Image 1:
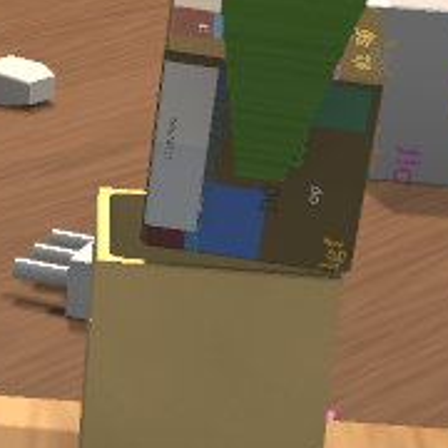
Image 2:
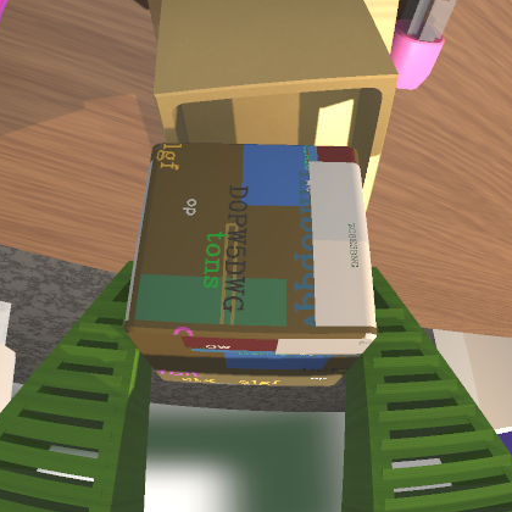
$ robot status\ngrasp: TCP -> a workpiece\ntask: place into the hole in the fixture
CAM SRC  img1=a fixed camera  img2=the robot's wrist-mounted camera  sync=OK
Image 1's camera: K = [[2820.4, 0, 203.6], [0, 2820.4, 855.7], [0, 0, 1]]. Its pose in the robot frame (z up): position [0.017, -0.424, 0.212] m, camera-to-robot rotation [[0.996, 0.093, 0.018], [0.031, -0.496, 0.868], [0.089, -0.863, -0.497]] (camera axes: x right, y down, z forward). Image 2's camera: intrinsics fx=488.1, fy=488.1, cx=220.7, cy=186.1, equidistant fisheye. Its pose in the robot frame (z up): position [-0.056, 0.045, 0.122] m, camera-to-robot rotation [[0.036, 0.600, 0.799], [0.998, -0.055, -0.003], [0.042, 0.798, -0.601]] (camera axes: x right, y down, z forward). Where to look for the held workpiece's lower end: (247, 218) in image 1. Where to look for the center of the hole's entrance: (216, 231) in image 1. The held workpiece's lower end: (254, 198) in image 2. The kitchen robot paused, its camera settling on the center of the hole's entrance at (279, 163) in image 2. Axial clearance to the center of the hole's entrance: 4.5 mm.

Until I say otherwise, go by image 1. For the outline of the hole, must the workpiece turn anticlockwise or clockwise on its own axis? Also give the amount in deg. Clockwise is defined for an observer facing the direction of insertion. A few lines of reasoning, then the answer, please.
Across its leading end, its midline runs from (147, 204) to (346, 232)
Matched to the hole, that would run from (147, 206) to (346, 230)
So it's rolled about 3° clockwise
Final answer: 3° anticlockwise

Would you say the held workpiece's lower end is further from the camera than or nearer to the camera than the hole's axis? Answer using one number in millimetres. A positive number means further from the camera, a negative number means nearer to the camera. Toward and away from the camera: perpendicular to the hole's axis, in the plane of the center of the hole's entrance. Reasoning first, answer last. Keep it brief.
Image 1: leading end at (247, 218), hole at (216, 231)
Image 2: leading end at (254, 198), hole at (279, 163)
Let g be the gap along the axis, d the offset away from image 1's camera, and s the offset to the right in image 1
s ≈ 5.1 mm
In image 1 it looks 2.7 mm out along the axis: 0.95 g + 0.3 d = 2.7
In image 2 it looks -6.0 mm across the axis (right is positive): 0.99 d - 0.16 s = -6.0
Solving: g = 4.5 mm, d = -5.2 mm
Final answer: -5.2

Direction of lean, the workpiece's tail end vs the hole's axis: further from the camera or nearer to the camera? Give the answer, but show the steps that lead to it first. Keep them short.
Leading end at (247, 218)
10 mm back along its center line: (255, 163)
If it were straight, that would be at (252, 161)
The difference has a component of 1.6 px nearer to the camera
At about 1.67 px/mm, that's 1.6 / 1.67 = 1.0 mm
Its tail end leans asin(1.0 / 10) = 6° that way, so its leading end points further from the camera
Final answer: Nearer

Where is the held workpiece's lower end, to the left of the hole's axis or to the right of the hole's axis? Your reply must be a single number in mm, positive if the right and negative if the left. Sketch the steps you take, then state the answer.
Leading end at (247, 218), hole at (216, 231)
Gap along the axis ≈ 4.5 mm
Pushed straight in, it lands at (244, 244)
Its miss has a component of 29.7 px to the right
Scale that way ≈ 5.77 px/mm
Offset = 29.7 / 5.77 = 5.1 mm
Final answer: +5.1

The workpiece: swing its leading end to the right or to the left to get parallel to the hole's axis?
Right

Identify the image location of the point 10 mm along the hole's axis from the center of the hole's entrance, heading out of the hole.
(221, 175)

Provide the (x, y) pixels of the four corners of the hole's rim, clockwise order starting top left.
(109, 191), (315, 208), (328, 274), (109, 257)

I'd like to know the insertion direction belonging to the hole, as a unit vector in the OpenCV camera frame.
[-0.09, 0.86, 0.50]

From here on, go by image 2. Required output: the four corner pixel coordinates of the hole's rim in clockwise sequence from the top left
(169, 104), (384, 86), (358, 207), (198, 222)

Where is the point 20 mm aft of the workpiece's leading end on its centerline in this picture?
(251, 293)

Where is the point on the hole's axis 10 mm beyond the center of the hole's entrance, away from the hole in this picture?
(285, 205)

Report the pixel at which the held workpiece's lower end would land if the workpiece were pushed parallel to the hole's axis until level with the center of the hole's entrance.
(252, 181)
